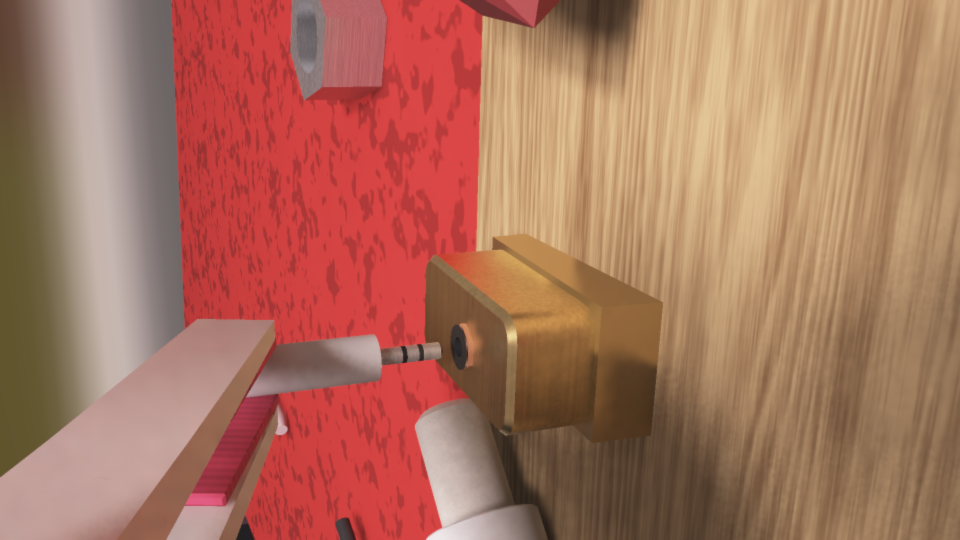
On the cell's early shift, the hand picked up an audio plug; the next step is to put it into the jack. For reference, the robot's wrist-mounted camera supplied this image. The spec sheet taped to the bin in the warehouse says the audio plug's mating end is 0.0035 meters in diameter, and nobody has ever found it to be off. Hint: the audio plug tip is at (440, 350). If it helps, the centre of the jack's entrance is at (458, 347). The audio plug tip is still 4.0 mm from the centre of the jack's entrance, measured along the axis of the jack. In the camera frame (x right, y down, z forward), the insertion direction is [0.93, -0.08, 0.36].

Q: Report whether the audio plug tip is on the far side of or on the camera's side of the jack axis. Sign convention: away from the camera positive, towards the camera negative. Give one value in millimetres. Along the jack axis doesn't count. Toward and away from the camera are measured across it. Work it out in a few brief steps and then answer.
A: Leading end at (440, 350), jack at (458, 347)
Gap along the axis ≈ 4.0 mm
Pushed straight in, it lands at (459, 348)
Its miss has a component of 0.4 px towards the camera
Scale that way ≈ 1.6 px/mm
Offset = 0.4 / 1.6 = 0.2 mm
=> -0.2
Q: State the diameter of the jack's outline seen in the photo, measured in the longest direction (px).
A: 20 px
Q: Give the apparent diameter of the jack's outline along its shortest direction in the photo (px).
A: 7 px
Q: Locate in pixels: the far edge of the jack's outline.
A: (455, 347)
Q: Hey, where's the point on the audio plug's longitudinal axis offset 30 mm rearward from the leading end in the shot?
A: (295, 366)
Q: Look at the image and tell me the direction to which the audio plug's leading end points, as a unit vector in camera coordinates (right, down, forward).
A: [0.93, -0.08, 0.36]
